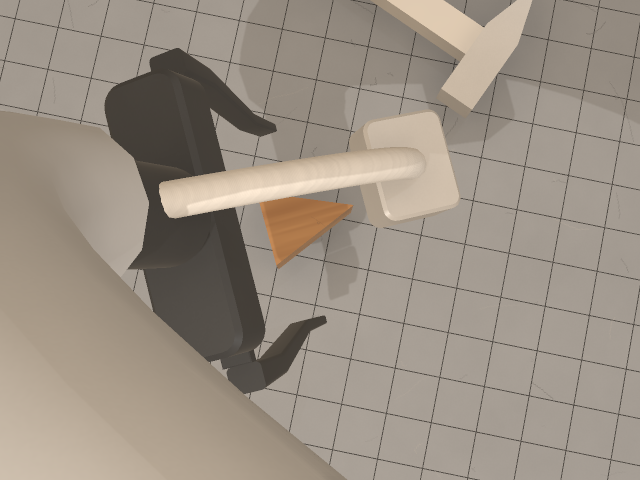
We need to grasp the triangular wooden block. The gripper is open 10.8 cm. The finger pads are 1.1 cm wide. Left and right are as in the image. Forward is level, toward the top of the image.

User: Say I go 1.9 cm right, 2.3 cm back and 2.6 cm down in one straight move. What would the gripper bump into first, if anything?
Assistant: Nothing
